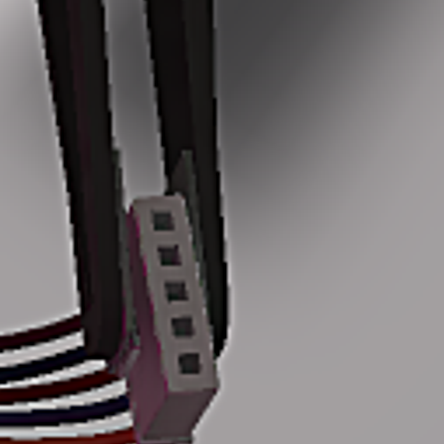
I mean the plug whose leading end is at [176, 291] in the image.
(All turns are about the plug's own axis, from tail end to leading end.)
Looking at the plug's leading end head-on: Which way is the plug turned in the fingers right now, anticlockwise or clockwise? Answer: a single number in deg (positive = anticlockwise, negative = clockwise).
5

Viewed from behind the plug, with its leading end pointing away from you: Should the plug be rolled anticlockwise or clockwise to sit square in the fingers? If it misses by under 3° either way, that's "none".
anticlockwise

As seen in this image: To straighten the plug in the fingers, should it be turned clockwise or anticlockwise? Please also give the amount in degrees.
clockwise, 5°

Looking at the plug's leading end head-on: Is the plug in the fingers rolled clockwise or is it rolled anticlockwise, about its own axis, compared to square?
anticlockwise
